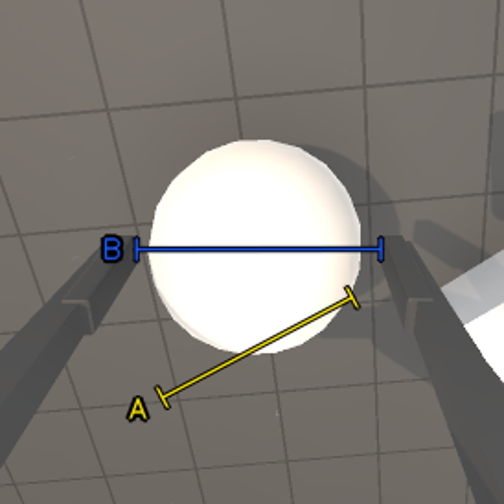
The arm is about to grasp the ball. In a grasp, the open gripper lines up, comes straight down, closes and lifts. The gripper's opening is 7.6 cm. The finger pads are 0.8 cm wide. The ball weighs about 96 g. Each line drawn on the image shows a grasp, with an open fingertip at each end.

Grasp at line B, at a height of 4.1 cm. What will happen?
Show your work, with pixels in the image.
Open fingertips: (136, 249) and (380, 249)
Way in: clear.
The fingers overlap it by 2.7 cm from their tips.
Width at the pads: 6.4 cm
Once gripped, the pads press on it about 10° from head-on.
Weight: about 96 g
Center of mass: (258, 242), 0.2 cm horizontally from the middle of where it's gripped
The pads can hold that.
Answer: It's held firmly, and lifts cleanly.
